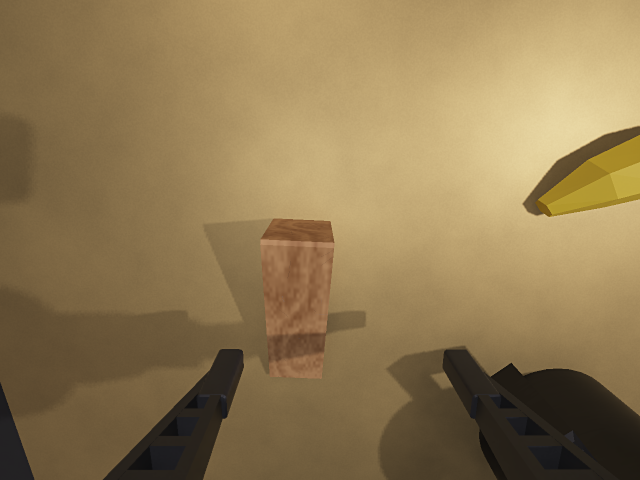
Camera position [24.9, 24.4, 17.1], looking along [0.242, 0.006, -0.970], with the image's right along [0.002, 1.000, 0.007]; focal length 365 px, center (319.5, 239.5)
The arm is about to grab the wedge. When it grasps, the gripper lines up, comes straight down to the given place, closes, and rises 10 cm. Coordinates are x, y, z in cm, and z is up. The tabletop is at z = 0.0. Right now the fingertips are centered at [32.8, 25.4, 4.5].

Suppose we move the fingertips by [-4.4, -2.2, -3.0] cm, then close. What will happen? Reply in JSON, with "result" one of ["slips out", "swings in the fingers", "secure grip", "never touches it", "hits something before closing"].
{"result": "secure grip"}
